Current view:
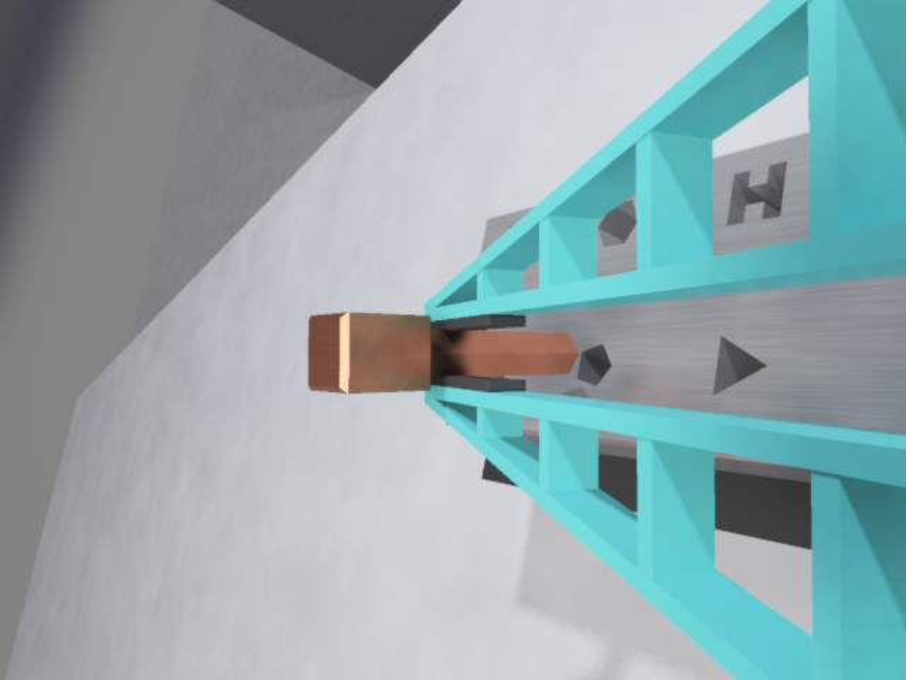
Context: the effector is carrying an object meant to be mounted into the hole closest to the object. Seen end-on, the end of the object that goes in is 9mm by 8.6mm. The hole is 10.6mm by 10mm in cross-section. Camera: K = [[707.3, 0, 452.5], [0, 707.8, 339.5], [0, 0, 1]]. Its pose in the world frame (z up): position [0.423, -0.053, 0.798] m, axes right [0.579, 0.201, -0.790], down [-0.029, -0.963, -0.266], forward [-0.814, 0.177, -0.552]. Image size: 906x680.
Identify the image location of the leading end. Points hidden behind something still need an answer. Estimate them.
[564, 353]

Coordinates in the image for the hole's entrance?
[593, 365]

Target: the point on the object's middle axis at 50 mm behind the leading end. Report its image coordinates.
[370, 353]

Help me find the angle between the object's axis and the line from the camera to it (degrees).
43°

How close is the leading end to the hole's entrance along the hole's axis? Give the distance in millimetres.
10.7 mm

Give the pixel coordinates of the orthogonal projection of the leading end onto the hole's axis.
[560, 353]

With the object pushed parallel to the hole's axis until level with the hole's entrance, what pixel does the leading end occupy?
[597, 365]

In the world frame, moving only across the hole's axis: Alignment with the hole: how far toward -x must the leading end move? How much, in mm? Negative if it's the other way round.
+1.2

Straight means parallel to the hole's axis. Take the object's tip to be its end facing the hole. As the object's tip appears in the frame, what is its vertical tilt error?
Tip tilted up

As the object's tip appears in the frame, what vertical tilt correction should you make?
Tip tilted down

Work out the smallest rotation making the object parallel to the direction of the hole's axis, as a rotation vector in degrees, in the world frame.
[-15, -3, 0]

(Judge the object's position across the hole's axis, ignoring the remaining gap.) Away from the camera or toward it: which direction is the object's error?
Toward the camera.

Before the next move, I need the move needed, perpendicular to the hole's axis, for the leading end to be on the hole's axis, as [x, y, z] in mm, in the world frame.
[-1.2, 0.0, 0.0]

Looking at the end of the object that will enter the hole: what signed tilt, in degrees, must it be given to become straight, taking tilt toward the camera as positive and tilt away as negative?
7°

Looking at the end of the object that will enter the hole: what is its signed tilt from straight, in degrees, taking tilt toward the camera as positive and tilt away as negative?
-7°
